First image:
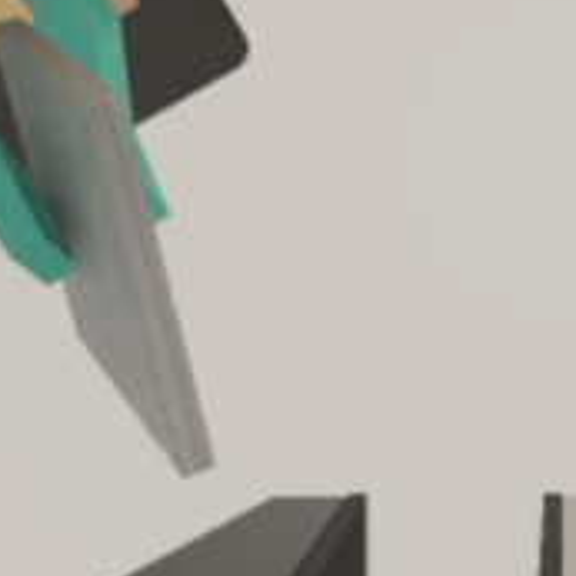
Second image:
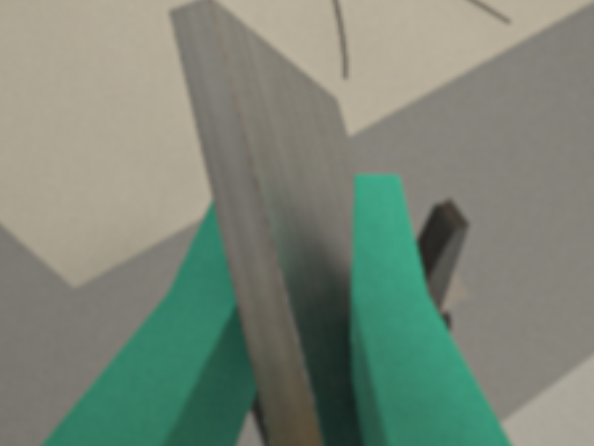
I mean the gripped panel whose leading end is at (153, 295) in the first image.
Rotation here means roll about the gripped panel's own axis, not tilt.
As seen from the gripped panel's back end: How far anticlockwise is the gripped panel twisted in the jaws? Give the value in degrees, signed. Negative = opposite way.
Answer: 17
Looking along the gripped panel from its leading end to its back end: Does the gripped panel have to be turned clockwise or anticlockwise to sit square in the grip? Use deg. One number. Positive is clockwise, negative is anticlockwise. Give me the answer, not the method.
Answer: -17
